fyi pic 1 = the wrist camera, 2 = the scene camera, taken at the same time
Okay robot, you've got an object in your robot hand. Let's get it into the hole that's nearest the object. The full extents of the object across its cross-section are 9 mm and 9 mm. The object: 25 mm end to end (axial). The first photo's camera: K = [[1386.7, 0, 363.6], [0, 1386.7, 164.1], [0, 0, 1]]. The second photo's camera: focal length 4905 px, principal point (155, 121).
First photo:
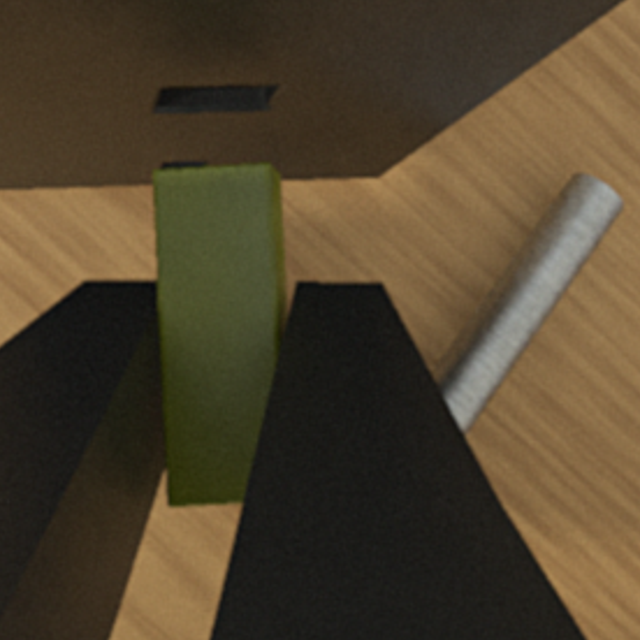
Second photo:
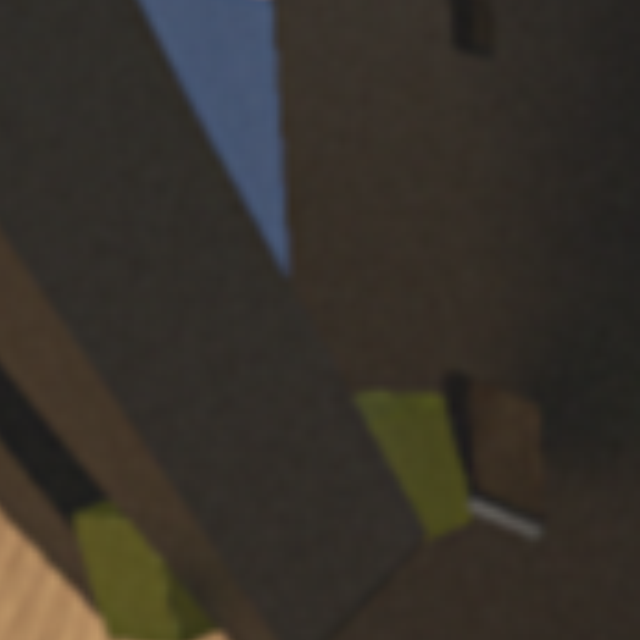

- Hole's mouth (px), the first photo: (218, 99)
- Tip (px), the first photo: (218, 171)
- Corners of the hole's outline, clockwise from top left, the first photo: (164, 87), (284, 85), (267, 110), (156, 112)
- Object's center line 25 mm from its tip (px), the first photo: (234, 495)
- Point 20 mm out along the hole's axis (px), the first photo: (231, 350)
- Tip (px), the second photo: (419, 455)
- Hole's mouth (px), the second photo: (493, 452)
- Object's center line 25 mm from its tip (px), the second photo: (126, 582)
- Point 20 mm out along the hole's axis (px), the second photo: (262, 535)
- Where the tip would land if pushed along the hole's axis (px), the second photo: (487, 430)
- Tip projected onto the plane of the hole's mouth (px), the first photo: (214, 95)
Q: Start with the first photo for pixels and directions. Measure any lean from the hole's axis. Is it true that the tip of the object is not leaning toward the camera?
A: No
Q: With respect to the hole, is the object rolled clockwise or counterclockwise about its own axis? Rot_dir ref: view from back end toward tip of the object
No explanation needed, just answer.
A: Counterclockwise
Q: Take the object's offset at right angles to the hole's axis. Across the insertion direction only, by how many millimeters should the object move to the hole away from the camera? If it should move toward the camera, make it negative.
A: +1.5 mm
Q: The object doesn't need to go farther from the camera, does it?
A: Yes, it does.
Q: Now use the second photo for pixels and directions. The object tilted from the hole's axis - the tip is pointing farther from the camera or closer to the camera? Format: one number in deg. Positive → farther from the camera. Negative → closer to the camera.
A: -1
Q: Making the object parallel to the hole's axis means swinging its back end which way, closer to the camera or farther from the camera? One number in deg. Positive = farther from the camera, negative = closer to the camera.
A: -1
